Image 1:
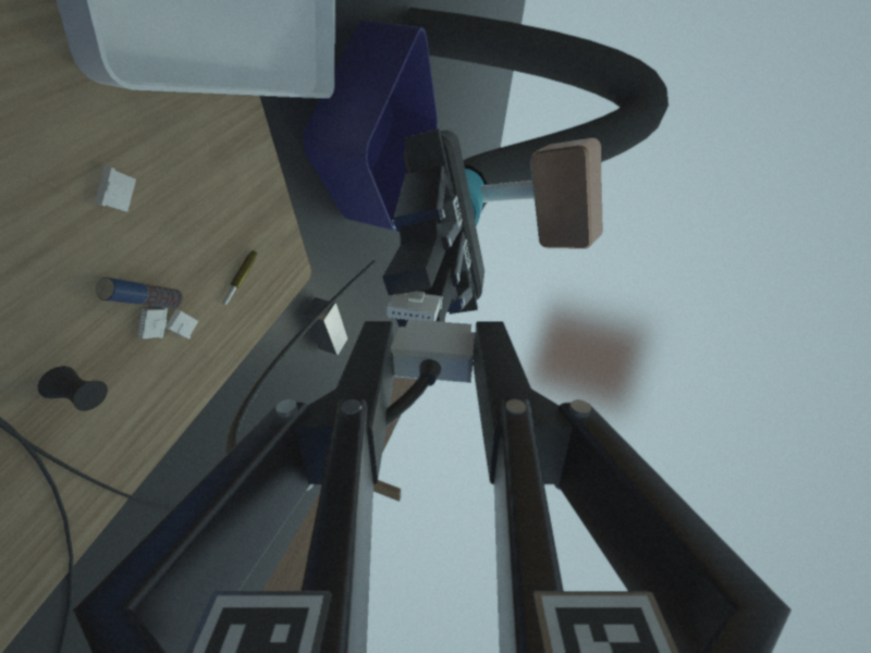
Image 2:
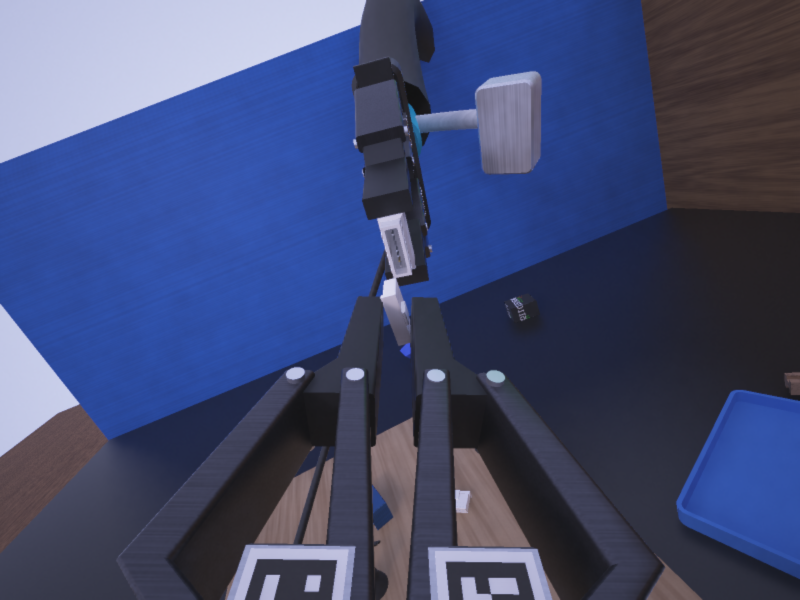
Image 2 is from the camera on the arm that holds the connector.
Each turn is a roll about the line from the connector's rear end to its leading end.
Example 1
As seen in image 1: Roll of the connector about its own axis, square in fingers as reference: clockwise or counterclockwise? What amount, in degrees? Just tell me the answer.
Clockwise, 18°
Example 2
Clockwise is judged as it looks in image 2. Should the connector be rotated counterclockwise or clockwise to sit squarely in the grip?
Clockwise
